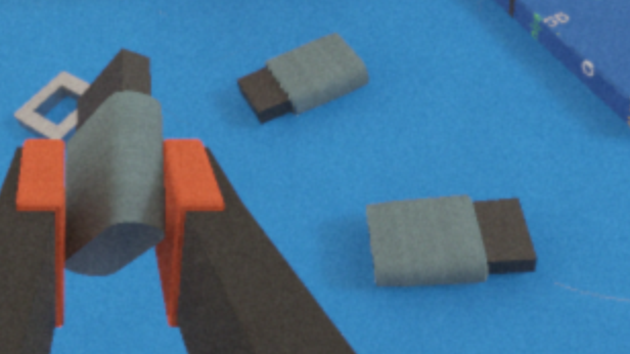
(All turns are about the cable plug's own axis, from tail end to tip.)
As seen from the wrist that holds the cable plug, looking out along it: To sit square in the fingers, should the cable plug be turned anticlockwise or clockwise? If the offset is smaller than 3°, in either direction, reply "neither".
anticlockwise

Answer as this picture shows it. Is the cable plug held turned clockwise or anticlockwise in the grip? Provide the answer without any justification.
clockwise
